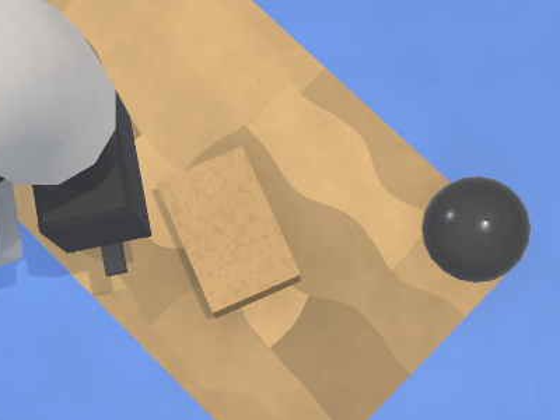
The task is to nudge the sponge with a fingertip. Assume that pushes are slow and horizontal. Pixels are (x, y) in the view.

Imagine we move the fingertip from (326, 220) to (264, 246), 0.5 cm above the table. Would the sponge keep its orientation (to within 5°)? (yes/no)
no
